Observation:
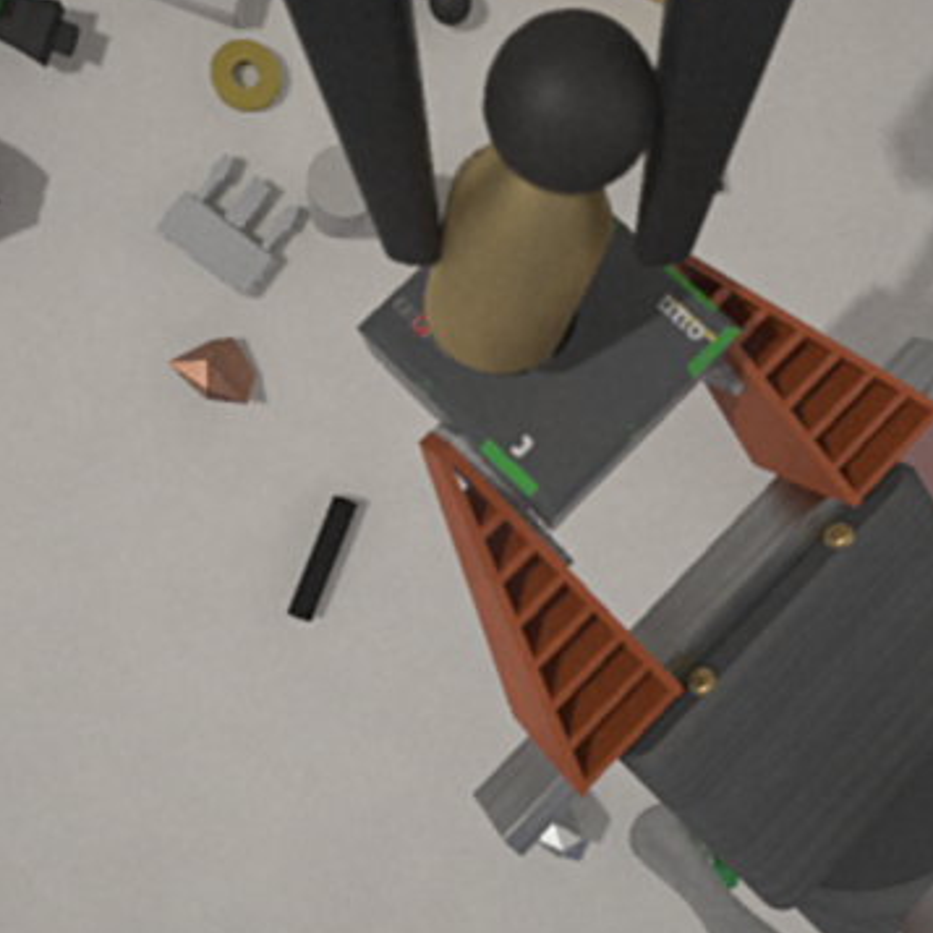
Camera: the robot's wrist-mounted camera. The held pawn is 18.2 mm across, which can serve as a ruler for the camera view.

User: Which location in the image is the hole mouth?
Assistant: (507, 307)

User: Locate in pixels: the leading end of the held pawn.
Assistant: (494, 311)

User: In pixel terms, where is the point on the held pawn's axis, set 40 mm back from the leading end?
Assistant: (574, 94)

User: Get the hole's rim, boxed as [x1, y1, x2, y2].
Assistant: [437, 241, 577, 375]

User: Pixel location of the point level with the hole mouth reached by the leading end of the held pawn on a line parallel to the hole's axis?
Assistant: (497, 336)

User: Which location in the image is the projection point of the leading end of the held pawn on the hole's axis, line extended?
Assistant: (505, 280)

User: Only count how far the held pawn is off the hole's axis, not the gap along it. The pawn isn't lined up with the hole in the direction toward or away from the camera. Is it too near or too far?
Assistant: Too near

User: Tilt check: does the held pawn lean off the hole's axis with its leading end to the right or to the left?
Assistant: Left

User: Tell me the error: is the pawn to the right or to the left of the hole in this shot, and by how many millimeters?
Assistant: To the left, 2 millimeters

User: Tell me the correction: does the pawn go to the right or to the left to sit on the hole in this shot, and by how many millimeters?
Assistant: To the right, 2 millimeters

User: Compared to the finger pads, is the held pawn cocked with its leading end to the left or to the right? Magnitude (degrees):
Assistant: Left, 12.8 degrees

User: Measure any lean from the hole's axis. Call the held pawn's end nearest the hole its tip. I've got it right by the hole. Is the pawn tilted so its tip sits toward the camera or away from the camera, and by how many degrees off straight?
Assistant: Tip toward the camera, 9.5°
